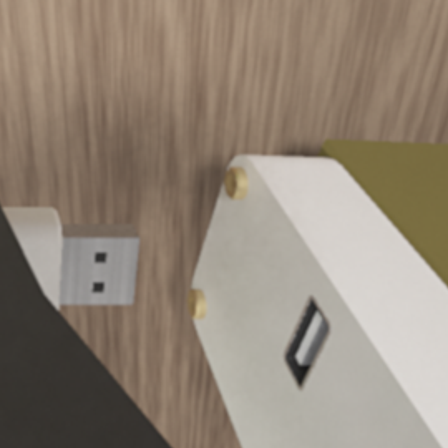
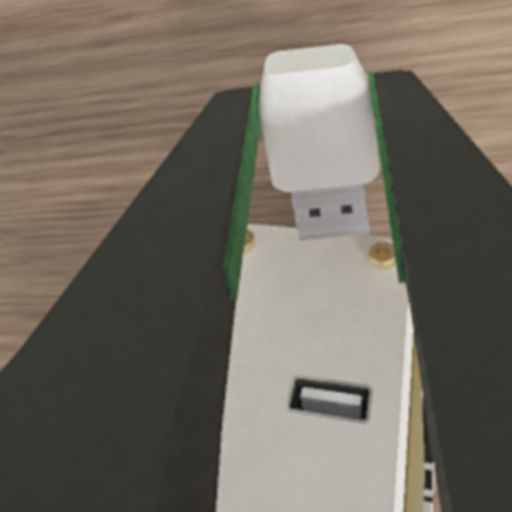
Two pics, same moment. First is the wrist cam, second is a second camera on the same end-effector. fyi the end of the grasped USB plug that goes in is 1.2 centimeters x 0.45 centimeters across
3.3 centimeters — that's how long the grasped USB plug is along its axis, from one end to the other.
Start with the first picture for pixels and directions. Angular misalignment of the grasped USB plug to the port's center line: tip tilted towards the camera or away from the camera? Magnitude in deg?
2° towards
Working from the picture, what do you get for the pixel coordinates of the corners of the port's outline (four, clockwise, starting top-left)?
(311, 297), (330, 327), (300, 388), (284, 357)
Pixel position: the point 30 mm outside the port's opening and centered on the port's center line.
(90, 336)
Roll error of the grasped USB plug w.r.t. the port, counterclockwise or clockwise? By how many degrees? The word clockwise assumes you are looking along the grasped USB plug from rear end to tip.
11° counterclockwise
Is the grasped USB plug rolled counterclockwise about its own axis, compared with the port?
Yes
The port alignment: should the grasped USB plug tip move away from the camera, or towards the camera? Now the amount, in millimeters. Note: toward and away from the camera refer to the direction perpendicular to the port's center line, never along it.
10 mm towards
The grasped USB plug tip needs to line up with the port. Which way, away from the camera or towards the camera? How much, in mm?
10 mm towards
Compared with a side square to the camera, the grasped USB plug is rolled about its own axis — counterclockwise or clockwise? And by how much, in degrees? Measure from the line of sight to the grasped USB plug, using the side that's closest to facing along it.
34° clockwise
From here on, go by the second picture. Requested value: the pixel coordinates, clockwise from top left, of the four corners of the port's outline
(295, 377), (370, 388), (366, 421), (288, 409)
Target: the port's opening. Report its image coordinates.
(329, 398)
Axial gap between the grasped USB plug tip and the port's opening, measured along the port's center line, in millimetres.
21 mm
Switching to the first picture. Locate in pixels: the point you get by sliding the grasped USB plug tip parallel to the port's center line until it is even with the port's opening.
(264, 268)
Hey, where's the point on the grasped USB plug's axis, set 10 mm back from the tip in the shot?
(69, 264)
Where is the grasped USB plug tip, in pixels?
(133, 264)
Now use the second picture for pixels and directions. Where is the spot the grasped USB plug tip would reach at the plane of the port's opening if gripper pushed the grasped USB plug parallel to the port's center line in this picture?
(342, 318)
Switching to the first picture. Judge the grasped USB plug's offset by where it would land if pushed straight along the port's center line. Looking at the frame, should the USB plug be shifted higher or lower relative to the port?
Lower
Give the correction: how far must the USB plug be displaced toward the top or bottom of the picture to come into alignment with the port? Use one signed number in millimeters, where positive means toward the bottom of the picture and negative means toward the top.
+10 mm
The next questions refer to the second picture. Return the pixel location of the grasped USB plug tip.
(334, 228)
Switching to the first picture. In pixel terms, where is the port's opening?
(306, 343)
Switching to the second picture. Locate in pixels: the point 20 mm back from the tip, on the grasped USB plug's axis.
(319, 129)
